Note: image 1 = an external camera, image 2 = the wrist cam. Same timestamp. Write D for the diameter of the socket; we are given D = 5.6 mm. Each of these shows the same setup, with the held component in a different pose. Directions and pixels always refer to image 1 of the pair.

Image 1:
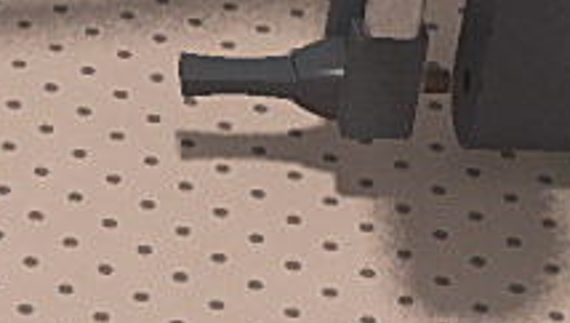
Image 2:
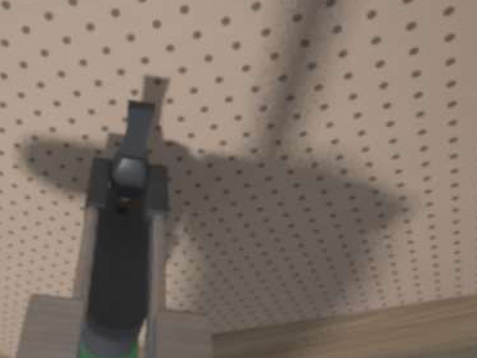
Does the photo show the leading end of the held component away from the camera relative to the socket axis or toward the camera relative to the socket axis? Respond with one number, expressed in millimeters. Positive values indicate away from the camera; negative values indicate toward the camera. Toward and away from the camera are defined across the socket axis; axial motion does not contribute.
0.0

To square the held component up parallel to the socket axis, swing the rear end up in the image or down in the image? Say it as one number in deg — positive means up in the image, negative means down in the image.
0

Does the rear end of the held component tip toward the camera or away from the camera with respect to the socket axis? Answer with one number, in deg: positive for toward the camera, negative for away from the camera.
0
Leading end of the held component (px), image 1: [448, 81]
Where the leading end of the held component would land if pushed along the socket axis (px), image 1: [467, 81]
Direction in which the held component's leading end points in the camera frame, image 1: [1.00, 0.02, 0.05]

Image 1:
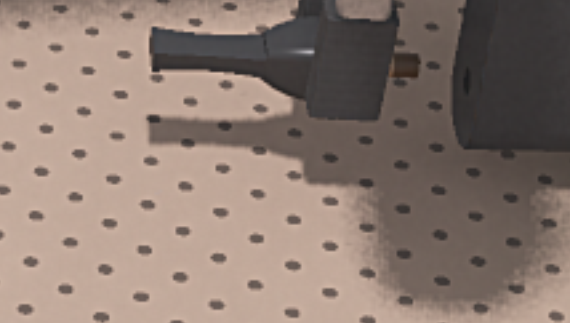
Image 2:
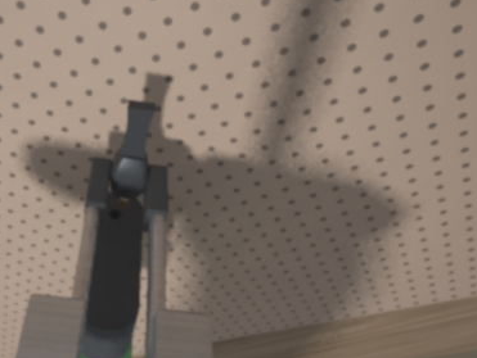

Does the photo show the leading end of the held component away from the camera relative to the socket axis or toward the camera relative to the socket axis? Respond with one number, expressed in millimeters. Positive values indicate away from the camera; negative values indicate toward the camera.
1.5

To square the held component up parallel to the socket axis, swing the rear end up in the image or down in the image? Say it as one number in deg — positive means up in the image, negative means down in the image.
-2

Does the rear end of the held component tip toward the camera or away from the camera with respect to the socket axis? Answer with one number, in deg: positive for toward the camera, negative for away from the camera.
0
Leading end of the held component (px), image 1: [417, 65]
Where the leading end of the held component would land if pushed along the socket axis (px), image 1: [465, 67]
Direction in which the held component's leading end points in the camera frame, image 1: [1.00, 0.06, 0.06]

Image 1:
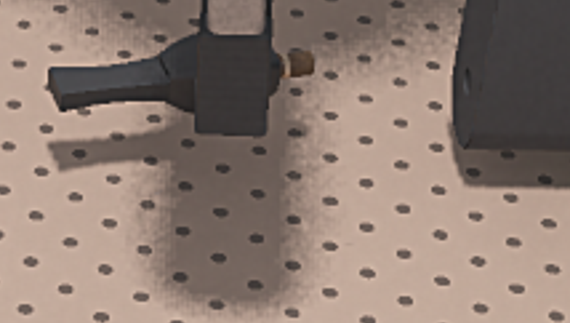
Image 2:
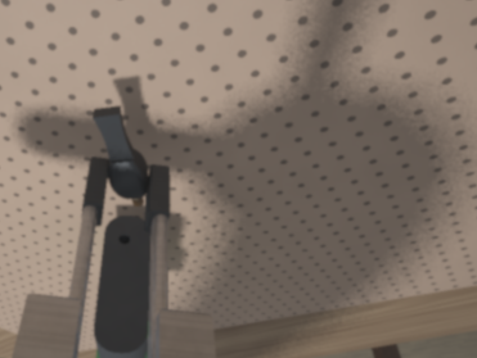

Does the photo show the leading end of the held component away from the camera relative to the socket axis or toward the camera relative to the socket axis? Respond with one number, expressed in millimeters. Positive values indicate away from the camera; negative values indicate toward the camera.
5.9

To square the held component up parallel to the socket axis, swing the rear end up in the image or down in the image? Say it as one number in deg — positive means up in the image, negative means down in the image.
7

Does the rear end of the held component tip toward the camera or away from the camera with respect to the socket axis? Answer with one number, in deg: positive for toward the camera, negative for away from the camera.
10
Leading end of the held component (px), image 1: [310, 63]
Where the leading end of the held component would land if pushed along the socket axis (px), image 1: [460, 67]
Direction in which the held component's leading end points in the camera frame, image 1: [0.97, -0.11, 0.22]

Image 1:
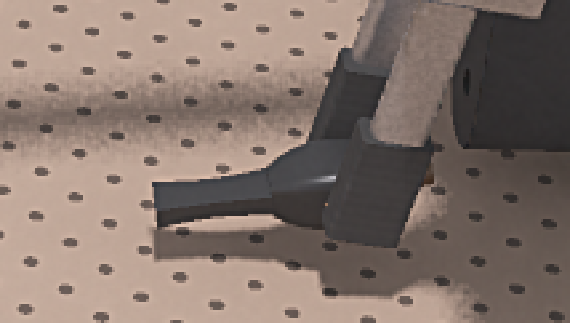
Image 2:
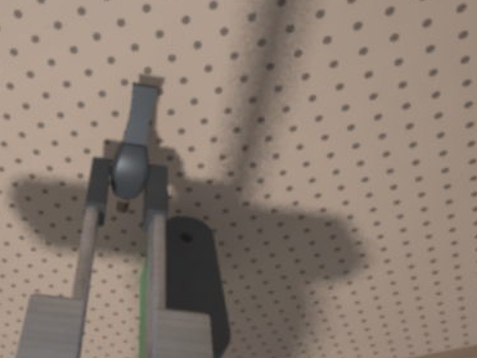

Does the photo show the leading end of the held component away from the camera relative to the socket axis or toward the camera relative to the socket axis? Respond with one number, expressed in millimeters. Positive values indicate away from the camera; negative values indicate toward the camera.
-24.5

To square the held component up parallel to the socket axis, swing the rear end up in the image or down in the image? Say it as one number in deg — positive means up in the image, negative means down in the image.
8

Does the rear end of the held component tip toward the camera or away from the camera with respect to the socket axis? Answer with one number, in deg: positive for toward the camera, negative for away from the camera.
-7
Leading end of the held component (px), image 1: [432, 171]
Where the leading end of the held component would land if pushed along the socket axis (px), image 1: [493, 173]
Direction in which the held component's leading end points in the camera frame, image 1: [0.99, -0.12, -0.08]
